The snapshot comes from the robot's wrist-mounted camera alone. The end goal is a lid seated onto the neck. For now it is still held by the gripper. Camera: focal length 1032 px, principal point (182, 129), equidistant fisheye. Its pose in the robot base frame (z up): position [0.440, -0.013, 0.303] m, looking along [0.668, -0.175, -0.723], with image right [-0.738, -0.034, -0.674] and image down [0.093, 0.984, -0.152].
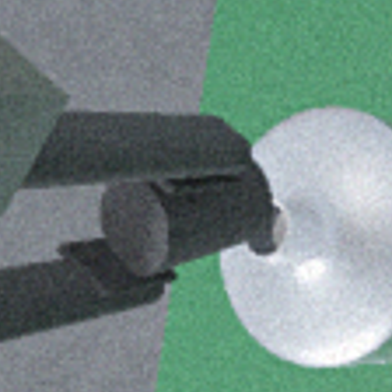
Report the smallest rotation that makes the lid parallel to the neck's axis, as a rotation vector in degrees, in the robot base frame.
[17, -5, 0]
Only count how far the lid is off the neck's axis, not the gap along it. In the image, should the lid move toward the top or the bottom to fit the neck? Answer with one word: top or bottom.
bottom
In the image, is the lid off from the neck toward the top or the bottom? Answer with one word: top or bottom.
top
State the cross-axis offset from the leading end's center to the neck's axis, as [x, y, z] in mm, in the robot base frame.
[3.2, 5.1, 0.0]
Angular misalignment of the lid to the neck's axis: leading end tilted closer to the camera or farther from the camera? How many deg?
Closer, 3°
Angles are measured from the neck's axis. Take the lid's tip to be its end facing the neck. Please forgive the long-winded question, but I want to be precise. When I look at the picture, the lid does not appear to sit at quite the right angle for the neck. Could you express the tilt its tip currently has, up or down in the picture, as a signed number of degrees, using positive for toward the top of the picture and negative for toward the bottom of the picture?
+17°
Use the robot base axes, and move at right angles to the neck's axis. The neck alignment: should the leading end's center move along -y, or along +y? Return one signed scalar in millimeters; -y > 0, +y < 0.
-5.1
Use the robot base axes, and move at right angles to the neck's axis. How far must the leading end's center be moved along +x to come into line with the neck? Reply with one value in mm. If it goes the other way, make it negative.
3.2
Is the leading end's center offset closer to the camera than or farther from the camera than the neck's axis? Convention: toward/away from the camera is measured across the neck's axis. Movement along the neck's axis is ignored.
Closer
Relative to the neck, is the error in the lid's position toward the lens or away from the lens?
Toward the lens
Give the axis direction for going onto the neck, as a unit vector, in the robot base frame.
[0.00, 0.00, -1.00]
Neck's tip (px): (264, 229)
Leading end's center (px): (238, 195)
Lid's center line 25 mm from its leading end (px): (138, 224)
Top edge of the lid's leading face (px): (235, 149)
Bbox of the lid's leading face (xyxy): [205, 149, 274, 241]
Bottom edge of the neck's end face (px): (259, 262)
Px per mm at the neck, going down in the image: 5.1
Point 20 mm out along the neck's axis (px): (197, 220)
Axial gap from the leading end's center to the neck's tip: 12.3 mm
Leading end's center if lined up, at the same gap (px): (224, 223)
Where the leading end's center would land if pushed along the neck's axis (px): (278, 202)
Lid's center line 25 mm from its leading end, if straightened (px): (144, 180)
